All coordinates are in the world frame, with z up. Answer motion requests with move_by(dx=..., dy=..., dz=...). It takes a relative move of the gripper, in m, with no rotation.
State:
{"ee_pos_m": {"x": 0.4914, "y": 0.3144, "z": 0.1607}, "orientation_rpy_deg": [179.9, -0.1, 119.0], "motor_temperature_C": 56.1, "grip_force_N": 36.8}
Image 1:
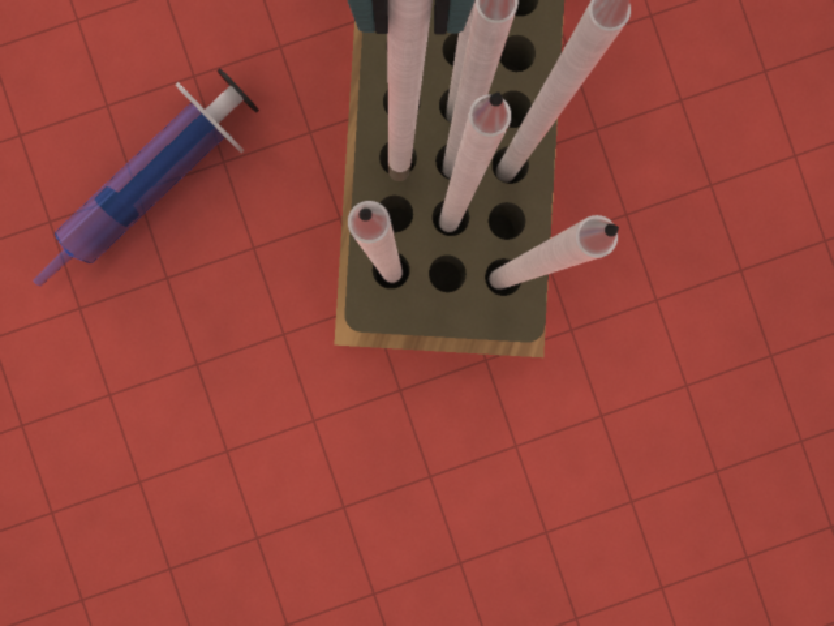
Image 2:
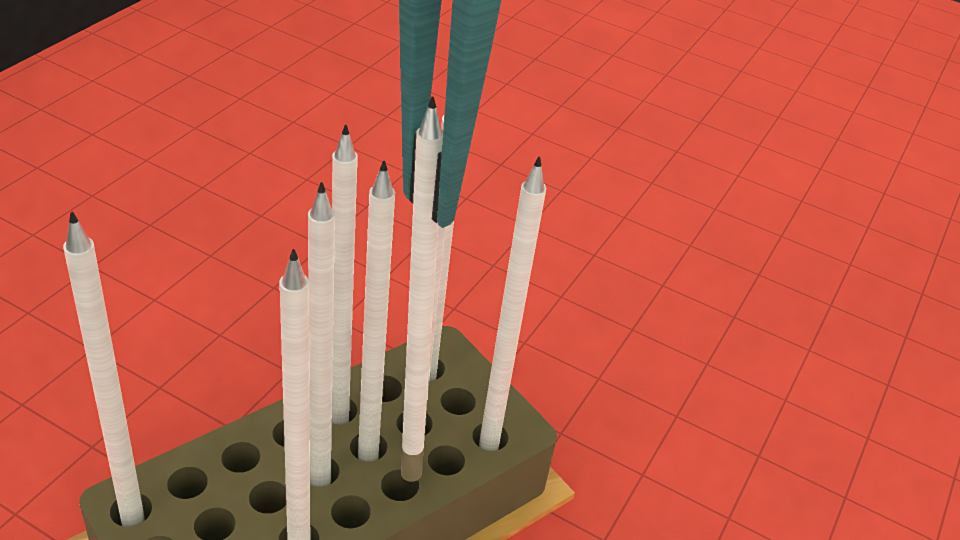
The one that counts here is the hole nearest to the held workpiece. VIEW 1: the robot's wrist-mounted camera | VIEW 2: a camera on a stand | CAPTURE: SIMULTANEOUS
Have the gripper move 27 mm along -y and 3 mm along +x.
move_by(dx=0.0030, dy=-0.0270, dz=0.0000)
